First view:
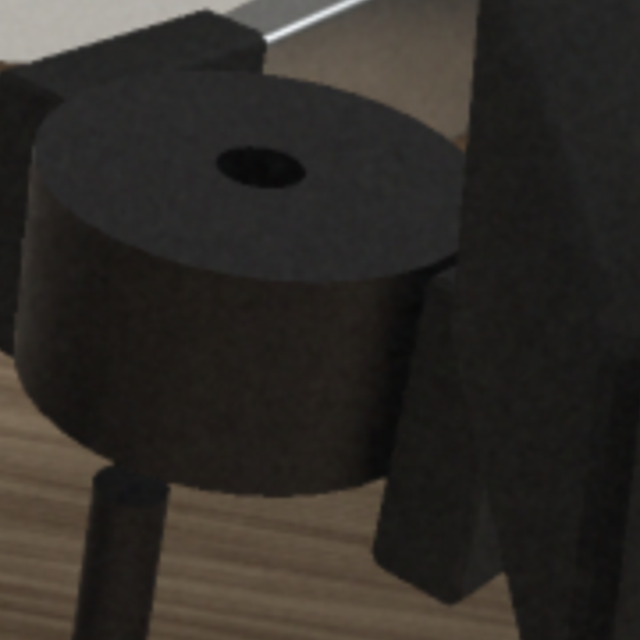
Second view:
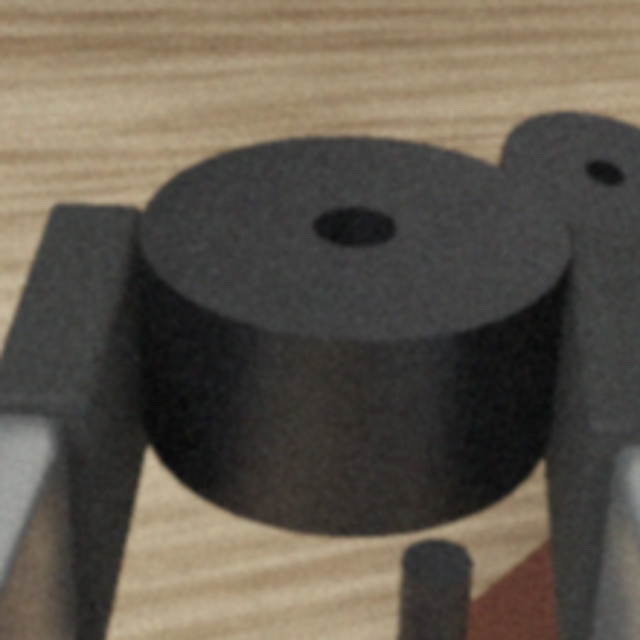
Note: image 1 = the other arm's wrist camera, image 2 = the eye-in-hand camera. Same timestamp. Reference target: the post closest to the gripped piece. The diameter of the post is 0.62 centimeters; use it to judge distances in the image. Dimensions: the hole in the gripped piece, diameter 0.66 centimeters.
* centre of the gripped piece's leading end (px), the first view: [232, 371]
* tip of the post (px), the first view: [131, 484]
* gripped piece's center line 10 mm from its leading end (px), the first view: [248, 255]
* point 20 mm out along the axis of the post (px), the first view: [162, 264]
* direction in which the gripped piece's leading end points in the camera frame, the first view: [-0.10, 0.92, 0.39]
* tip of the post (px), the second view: [437, 561]
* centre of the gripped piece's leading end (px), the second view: [347, 413]
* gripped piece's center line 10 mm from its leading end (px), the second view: [351, 308]
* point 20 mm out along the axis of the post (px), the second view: [451, 366]
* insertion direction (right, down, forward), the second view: [-0.04, 0.88, 0.48]
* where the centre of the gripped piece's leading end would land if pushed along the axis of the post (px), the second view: [341, 553]
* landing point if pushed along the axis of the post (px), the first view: [207, 533]
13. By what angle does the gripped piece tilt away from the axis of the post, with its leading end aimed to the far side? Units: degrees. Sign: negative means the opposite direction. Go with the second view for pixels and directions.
-1
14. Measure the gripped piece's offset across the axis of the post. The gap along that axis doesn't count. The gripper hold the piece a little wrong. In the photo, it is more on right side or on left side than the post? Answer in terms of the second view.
Left side
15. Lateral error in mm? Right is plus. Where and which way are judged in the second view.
-8 mm
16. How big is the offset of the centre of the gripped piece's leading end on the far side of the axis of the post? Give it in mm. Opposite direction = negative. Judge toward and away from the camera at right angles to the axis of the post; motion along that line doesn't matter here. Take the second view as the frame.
0
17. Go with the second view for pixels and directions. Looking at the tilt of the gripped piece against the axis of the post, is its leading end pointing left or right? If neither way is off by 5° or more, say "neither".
neither
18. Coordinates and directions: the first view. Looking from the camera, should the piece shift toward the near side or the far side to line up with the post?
Far side
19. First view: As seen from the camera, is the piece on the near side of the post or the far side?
near
